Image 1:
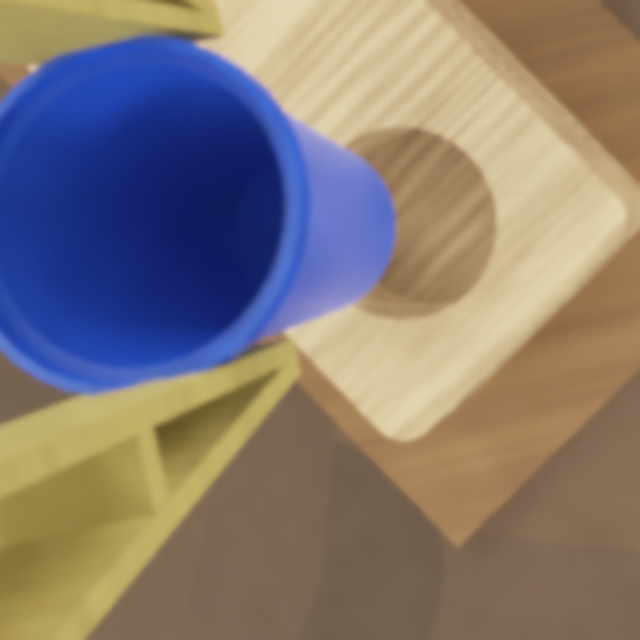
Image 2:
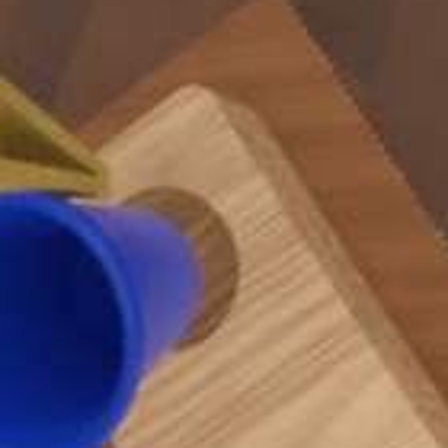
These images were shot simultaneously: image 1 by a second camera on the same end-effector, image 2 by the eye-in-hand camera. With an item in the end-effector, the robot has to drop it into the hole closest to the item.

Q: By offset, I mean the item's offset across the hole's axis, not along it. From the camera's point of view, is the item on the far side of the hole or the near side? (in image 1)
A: The far side

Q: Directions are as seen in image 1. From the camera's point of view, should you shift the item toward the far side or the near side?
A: The near side

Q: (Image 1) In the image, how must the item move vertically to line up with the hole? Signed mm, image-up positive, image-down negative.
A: -1.8 mm

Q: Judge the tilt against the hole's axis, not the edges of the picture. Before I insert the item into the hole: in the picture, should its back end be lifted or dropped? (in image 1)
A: Dropped
